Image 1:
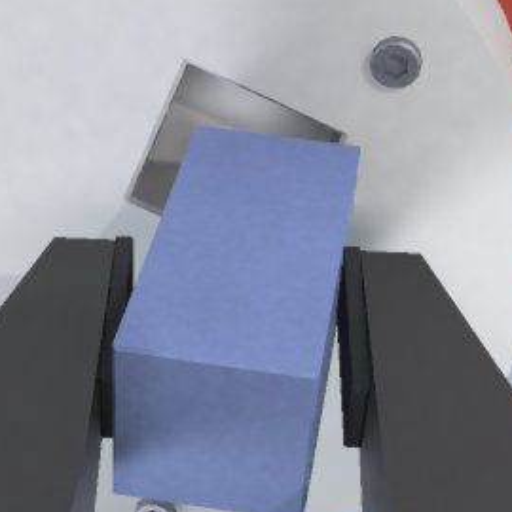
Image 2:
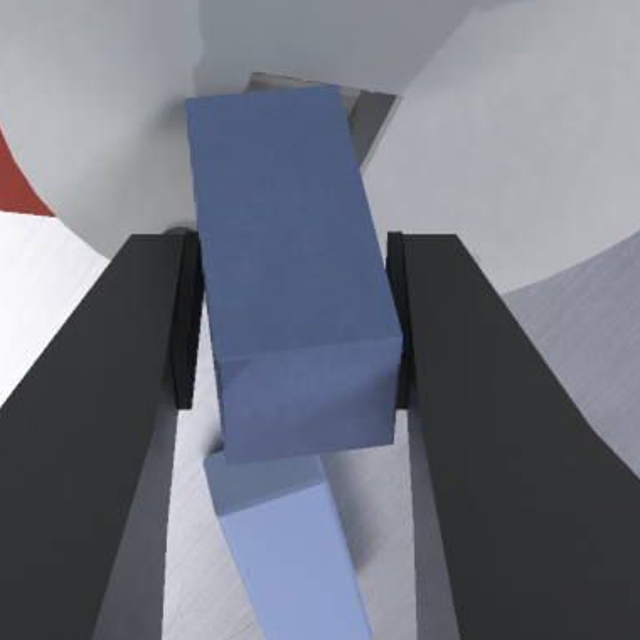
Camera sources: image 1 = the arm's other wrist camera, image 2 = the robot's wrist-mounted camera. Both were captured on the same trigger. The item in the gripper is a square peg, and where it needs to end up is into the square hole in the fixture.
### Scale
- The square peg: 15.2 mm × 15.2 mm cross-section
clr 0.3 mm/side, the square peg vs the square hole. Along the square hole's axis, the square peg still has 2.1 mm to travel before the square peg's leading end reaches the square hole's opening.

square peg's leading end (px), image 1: (273, 203)
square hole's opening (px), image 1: (232, 168)
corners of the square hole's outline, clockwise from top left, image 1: (186, 64), (341, 136), (274, 264), (128, 197)
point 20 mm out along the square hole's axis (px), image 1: (189, 279)
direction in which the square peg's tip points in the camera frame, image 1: [0.15, -0.58, 0.80]
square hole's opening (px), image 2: (302, 143)
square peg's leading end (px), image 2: (263, 147)
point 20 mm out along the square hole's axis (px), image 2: (335, 288)
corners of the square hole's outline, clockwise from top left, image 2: (254, 75), (398, 99), (344, 202), (210, 185)
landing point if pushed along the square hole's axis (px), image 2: (260, 133)
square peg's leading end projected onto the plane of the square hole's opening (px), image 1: (276, 193)

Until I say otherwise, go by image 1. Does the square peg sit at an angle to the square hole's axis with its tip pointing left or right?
left

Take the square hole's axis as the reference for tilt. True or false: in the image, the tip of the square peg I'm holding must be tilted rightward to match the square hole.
True

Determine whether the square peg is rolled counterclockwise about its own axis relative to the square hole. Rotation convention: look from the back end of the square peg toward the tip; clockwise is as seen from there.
yes

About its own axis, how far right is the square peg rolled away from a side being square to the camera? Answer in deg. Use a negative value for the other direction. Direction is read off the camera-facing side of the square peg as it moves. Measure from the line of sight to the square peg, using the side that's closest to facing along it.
-9

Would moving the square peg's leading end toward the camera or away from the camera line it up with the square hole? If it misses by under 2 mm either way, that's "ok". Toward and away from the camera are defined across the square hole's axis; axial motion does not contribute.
ok

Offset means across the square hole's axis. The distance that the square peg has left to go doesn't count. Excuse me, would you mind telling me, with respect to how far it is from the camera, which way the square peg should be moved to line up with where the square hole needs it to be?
Nearer the camera

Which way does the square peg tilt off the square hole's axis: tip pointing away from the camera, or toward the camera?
toward
